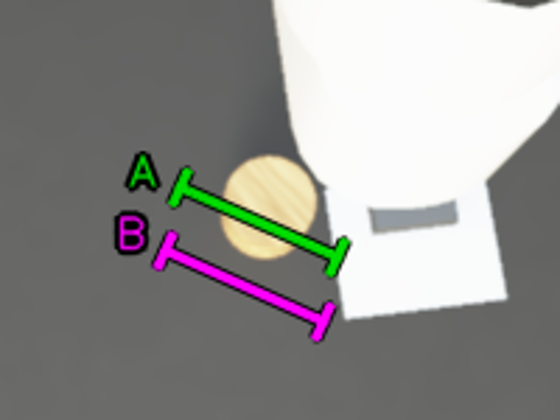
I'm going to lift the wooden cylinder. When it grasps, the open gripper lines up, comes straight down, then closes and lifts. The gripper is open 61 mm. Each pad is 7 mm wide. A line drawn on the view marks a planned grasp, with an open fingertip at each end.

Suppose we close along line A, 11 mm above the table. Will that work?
Yes
